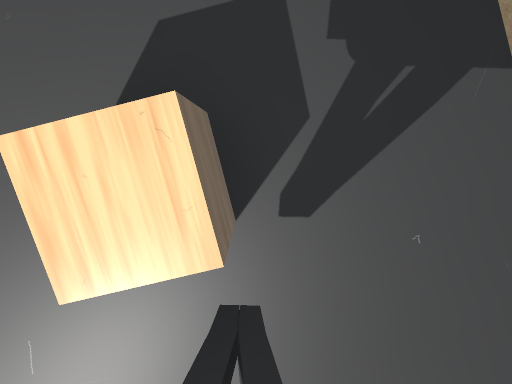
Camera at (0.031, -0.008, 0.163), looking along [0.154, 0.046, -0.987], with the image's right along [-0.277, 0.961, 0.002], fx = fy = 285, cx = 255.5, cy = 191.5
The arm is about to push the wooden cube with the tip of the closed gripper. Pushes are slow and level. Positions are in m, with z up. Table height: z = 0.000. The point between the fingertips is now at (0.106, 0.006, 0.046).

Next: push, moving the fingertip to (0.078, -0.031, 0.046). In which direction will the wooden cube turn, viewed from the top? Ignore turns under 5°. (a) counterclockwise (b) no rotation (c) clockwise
b
